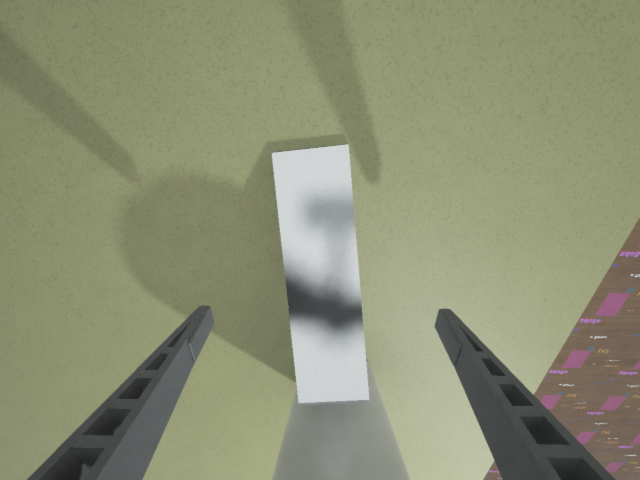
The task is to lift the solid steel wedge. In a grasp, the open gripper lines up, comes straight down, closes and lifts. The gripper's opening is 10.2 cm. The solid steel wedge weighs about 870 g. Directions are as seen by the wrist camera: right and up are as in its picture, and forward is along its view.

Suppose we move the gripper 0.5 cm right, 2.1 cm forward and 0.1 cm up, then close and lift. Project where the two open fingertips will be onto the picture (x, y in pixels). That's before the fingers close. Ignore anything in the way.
[236, 302] and [427, 304]

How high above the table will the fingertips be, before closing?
2.0 cm

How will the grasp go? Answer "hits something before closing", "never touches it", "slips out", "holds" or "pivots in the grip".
holds
